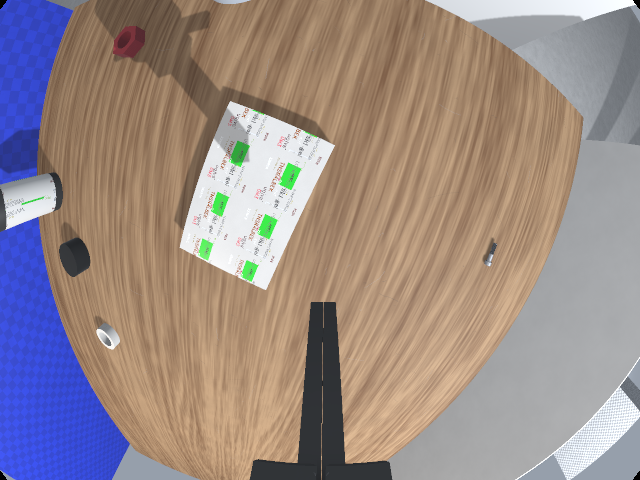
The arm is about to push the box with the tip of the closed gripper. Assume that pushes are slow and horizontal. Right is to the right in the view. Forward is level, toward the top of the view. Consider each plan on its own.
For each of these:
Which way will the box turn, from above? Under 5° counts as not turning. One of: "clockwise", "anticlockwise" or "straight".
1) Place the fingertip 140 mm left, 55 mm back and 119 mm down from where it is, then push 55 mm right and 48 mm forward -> anticlockwise
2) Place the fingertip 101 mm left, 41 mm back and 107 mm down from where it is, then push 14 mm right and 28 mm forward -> straight
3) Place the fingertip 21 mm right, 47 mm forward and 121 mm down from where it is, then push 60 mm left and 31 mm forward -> anticlockwise
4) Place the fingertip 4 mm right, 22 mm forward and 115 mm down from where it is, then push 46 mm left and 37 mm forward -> anticlockwise
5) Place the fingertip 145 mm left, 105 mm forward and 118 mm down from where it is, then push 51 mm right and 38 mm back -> straight
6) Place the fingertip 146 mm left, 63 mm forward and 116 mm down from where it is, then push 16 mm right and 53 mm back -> anticlockwise
